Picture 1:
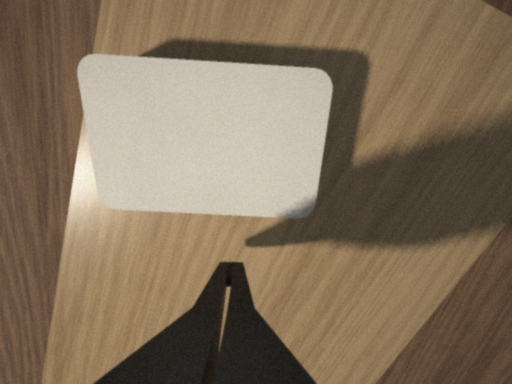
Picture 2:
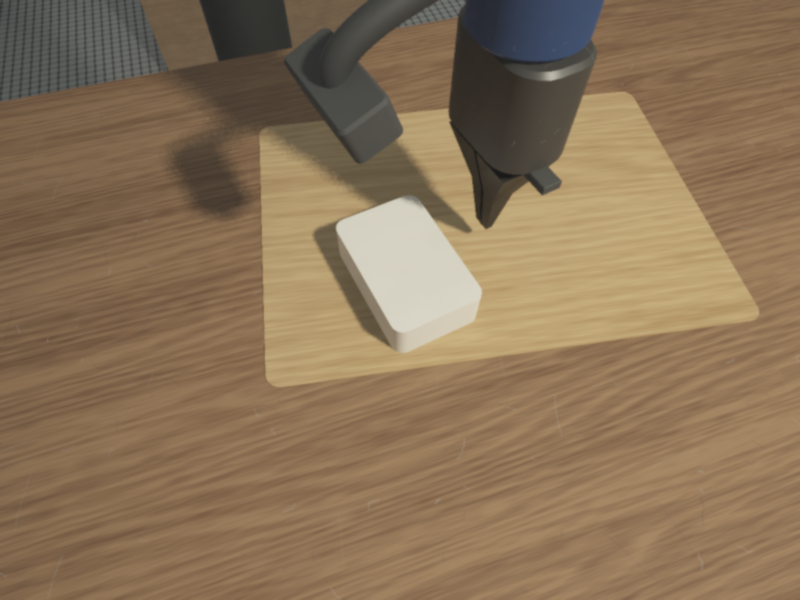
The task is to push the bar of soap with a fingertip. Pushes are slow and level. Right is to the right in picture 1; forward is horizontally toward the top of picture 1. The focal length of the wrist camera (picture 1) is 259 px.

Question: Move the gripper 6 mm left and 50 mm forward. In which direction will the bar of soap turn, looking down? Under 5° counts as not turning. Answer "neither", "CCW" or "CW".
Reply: neither

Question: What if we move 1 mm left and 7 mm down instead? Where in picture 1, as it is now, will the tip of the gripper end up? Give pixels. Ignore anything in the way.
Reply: (230, 257)

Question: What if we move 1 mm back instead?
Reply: (231, 266)
